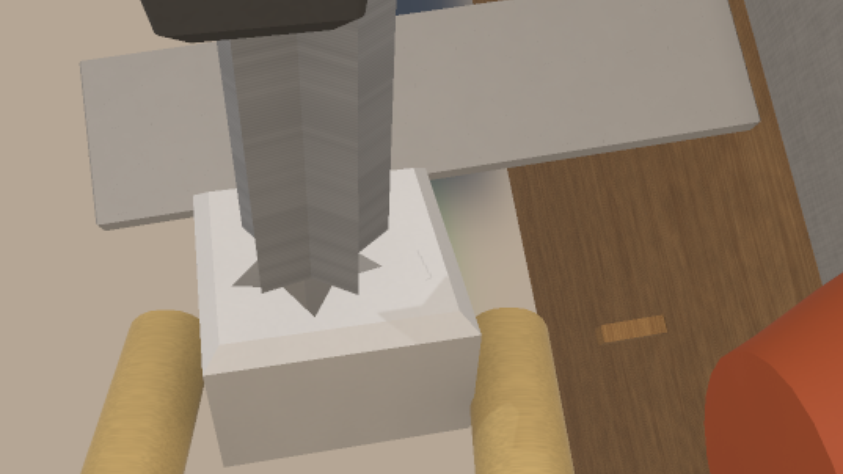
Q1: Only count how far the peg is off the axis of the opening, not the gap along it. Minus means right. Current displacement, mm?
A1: -1.2 mm
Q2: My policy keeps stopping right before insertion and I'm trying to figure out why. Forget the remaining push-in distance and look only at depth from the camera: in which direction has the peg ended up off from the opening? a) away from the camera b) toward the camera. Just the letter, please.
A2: b
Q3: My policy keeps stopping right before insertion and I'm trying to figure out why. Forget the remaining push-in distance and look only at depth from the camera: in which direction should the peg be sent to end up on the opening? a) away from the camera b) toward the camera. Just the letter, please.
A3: a
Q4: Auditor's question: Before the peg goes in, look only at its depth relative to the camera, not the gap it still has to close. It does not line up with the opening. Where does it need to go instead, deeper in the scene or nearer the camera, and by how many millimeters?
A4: Deeper in the scene, 9.6 mm
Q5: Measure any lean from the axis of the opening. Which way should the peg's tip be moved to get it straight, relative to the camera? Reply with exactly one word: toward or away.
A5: toward
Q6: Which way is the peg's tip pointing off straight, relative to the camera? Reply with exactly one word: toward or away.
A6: away
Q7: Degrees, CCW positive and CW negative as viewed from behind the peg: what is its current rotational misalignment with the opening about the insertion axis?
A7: 25°
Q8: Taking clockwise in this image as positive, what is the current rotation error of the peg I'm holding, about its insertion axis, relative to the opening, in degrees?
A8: -25°
